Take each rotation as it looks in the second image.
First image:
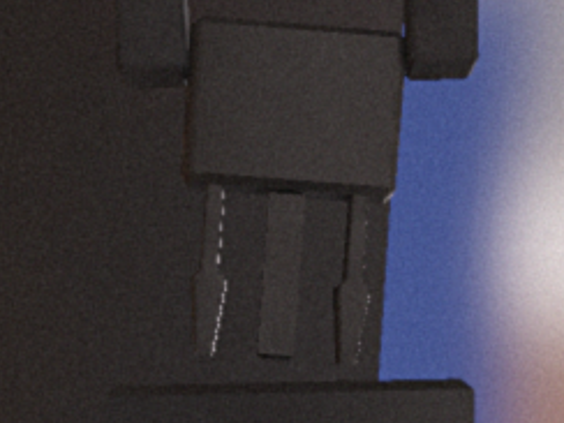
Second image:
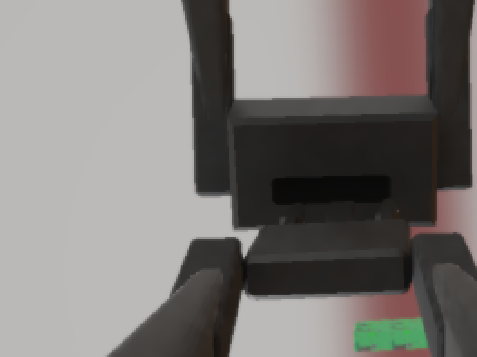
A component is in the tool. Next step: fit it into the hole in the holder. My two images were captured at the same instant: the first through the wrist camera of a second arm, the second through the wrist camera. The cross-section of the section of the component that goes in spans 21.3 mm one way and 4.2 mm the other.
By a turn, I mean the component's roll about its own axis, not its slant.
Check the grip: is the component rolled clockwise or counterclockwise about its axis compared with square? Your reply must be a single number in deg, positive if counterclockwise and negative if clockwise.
+3
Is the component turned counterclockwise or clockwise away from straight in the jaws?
Counterclockwise
